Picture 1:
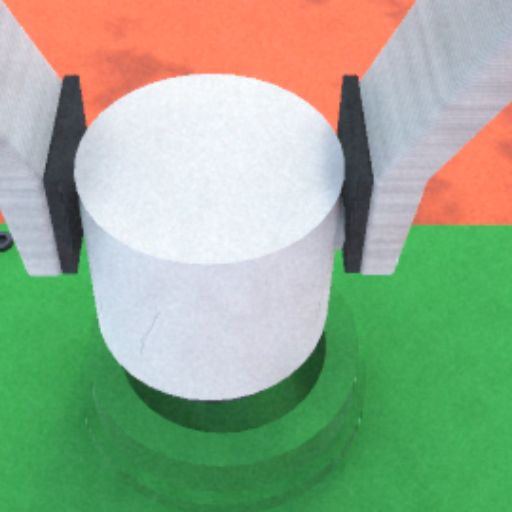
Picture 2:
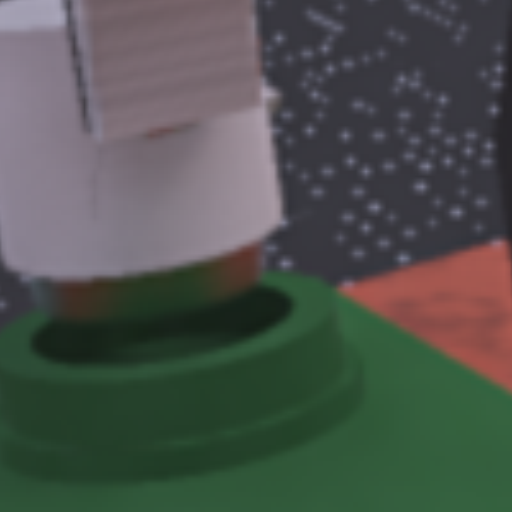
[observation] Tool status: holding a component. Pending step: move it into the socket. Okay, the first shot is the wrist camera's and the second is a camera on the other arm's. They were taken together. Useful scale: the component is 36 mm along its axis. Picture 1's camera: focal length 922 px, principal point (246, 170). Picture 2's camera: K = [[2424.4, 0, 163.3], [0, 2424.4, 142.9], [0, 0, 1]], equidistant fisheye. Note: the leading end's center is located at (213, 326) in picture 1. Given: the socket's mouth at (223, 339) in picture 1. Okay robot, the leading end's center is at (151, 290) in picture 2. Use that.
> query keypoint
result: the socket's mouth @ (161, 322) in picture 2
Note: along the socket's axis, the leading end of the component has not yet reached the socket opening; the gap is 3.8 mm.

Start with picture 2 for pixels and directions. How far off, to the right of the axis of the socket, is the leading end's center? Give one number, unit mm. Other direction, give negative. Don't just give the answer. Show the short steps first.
Leading end at (151, 290), socket at (161, 322)
Gap along the axis ≈ 3.8 mm
Pushed straight in, it lands at (156, 320)
Its miss has a component of 4.9 px to the left
Scale that way ≈ 8.25 px/mm
Offset = 4.9 / 8.25 = 0.6 mm
Final answer: -0.6

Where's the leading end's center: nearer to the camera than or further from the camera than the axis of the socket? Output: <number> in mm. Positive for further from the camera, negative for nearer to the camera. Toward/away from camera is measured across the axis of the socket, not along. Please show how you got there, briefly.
Picture 2: leading end at (151, 290), socket at (161, 322)
Picture 1: leading end at (213, 326), socket at (223, 339)
Let g be the gap along the axis, d the offset away from picture 2's camera, and s the offset to the right in picture 2
s ≈ -0.6 mm
In picture 2 it looks 4.1 mm out along the axis: 0.96 g + 0.28 d = 4.1
In picture 1 it looks -1.5 mm across the axis (right is positive): -0.96 d + 0.28 s = -1.5
Solving: g = 3.9 mm, d = 1.4 mm
Final answer: 1.4
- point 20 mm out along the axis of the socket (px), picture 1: (222, 258)
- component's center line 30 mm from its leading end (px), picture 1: (210, 192)
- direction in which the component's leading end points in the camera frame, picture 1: [-0.01, 0.71, 0.71]
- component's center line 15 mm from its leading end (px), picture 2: (131, 170)
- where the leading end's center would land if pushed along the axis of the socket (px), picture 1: (213, 340)

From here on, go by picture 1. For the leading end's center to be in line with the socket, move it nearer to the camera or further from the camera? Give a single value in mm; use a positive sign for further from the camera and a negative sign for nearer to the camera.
0.2
